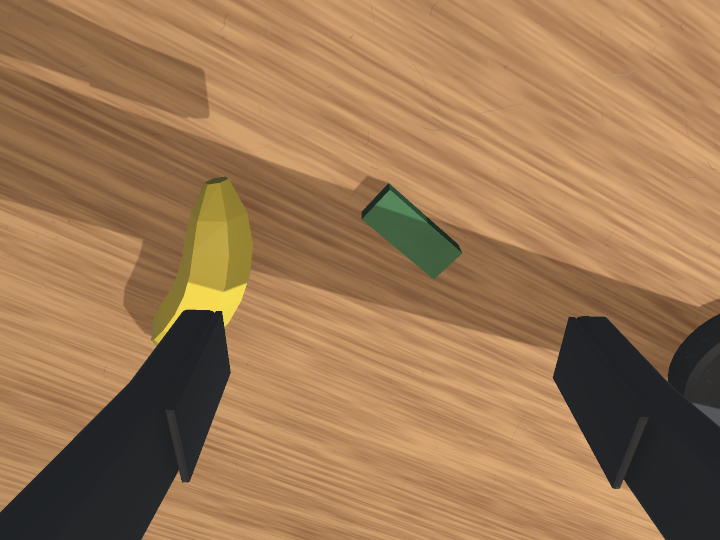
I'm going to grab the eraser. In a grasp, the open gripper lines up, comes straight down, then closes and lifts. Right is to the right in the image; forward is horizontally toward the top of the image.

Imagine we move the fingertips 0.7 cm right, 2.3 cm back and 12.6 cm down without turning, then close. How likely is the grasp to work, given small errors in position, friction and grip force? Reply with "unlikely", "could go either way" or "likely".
likely

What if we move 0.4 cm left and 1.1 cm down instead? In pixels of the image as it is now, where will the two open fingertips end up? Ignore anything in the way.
[224, 320] and [533, 325]

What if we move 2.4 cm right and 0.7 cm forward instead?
[316, 320] and [657, 325]

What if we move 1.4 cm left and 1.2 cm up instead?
[155, 372] and [520, 378]

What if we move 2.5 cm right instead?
[321, 342] and [654, 348]
